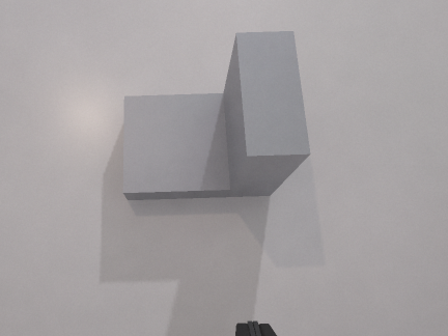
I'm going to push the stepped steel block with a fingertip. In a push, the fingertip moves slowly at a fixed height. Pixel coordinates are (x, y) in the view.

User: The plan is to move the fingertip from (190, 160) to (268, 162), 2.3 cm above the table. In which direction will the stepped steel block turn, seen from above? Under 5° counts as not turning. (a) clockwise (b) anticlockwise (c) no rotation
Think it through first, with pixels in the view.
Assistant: In the view, it goes mostly right.
The center of mass is at (224, 133).
The push's line passes below the center of mass.
Pushing right, below the center of mass, turns it counterclockwise.
Answer: b
